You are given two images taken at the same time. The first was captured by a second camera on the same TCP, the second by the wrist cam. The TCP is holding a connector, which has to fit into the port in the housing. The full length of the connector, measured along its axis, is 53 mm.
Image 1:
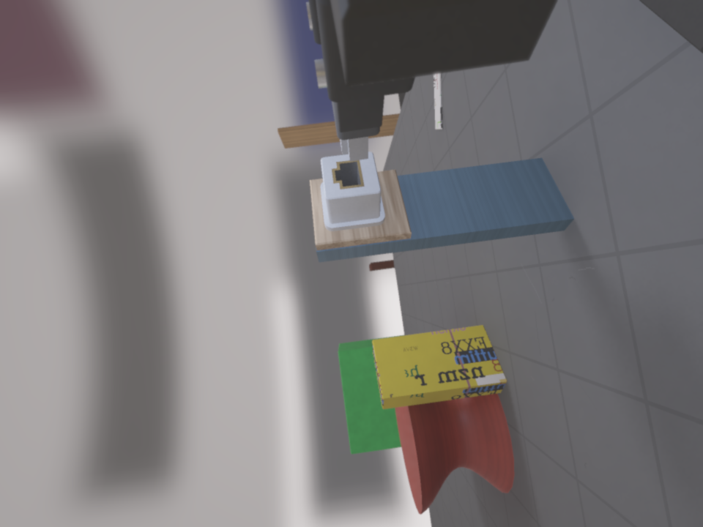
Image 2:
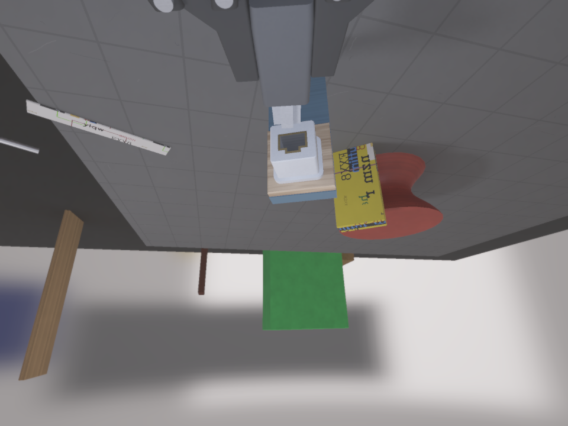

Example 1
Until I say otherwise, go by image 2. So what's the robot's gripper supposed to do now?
Tilt the connector's back end 8° left and 3° farther from the camera, pivoting on its tip. Move the connector 3.0 mm closer to the camera. Then guide it straight in.
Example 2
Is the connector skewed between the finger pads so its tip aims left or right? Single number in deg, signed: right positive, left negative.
0
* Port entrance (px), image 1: (350, 173)
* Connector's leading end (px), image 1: (356, 147)
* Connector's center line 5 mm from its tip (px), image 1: (356, 137)
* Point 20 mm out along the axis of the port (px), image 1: (347, 132)
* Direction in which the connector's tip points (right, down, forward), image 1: [0.04, 0.35, 0.94]
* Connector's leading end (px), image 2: (286, 118)
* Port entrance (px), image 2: (292, 140)
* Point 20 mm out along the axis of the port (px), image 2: (284, 112)
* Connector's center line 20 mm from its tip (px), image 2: (285, 83)
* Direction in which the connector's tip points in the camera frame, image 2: [0.04, 0.35, 0.94]
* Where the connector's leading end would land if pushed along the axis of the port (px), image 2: (291, 135)
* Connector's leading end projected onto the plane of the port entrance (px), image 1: (357, 172)
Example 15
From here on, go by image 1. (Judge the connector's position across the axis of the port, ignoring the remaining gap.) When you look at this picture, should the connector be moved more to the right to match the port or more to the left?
left
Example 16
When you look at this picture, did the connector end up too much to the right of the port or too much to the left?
right
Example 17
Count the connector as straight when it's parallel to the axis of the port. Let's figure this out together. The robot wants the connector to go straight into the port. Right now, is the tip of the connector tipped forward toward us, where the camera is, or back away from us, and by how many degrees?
Back away from us, 9 degrees.
